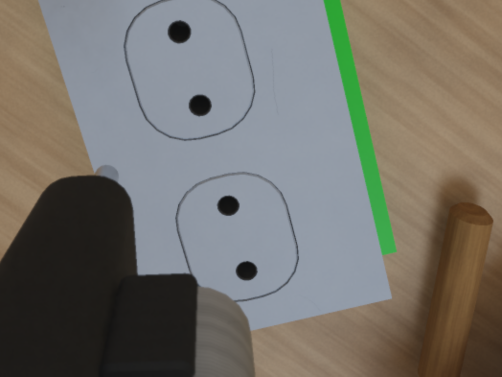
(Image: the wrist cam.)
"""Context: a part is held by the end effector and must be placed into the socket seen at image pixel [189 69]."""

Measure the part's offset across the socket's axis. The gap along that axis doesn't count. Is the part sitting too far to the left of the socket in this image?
Yes
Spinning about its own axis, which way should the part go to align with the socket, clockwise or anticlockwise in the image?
It should go anticlockwise.
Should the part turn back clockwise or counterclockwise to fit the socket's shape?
counterclockwise
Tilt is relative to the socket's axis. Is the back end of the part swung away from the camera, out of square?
No
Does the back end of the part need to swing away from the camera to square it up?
Yes
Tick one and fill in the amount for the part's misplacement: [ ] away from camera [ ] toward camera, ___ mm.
Away from camera, 21 mm
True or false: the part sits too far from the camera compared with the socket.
True
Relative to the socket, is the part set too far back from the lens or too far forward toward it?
Too far back from the lens, 21 mm.
